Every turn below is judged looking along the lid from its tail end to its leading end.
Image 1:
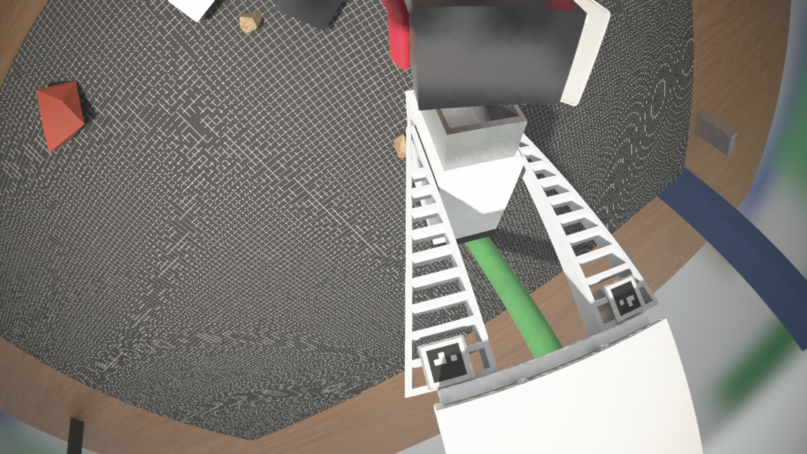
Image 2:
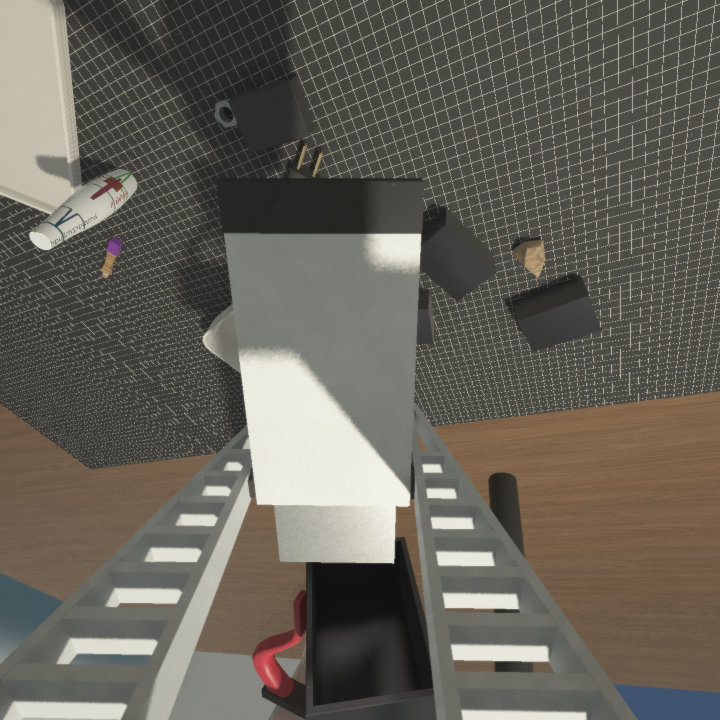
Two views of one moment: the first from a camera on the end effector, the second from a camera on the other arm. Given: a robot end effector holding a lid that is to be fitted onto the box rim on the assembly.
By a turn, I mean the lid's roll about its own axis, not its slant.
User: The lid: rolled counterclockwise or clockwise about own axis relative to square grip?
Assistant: Clockwise
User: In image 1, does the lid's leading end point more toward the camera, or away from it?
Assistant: Away
